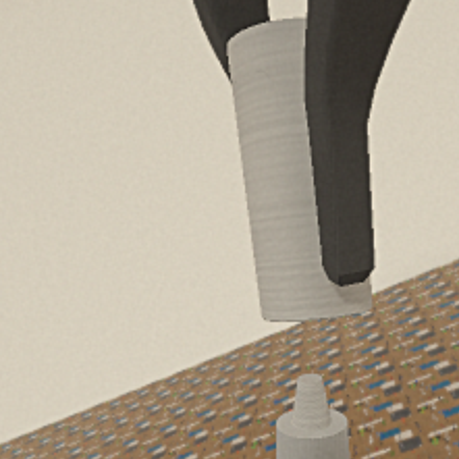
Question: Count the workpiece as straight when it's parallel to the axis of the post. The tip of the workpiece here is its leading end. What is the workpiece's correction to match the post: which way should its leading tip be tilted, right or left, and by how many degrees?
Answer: Left, 4 degrees

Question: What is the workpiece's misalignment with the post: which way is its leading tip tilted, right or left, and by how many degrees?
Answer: Right, 4 degrees

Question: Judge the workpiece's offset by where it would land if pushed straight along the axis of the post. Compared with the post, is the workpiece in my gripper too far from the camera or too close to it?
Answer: It's too close to the camera.

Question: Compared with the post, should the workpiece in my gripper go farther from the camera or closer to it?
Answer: It should go farther from the camera.

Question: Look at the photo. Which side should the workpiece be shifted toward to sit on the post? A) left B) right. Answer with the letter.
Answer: A

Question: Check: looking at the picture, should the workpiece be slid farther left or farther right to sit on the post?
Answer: Farther left

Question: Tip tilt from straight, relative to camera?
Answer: 8° toward the camera.
